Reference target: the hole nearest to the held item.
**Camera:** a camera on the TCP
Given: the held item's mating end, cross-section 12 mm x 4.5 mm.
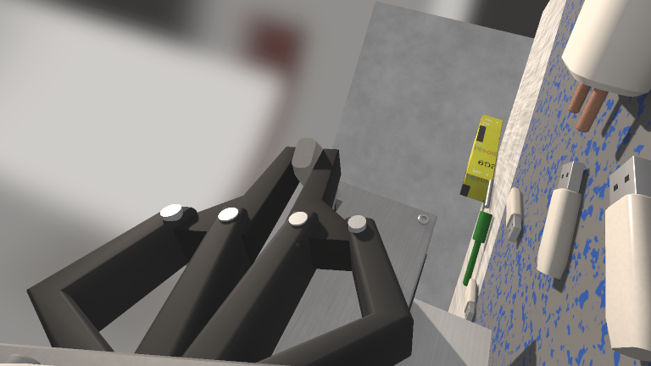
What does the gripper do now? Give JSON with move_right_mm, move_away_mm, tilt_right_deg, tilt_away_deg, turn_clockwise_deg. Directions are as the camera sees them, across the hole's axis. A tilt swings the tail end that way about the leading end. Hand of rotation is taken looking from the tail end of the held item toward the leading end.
{"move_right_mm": -0.3, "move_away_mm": -3.3, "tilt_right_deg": 11, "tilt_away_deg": 18, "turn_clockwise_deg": 17}
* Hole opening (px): (331, 209)
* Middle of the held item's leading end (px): (331, 199)
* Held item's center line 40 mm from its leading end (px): (308, 159)
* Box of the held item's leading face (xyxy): [323, 186, 338, 212]
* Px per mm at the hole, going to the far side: 1.8
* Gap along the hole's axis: 3.4 mm
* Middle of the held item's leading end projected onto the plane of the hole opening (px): (331, 203)
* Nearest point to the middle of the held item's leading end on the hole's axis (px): (330, 204)
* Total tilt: 21°
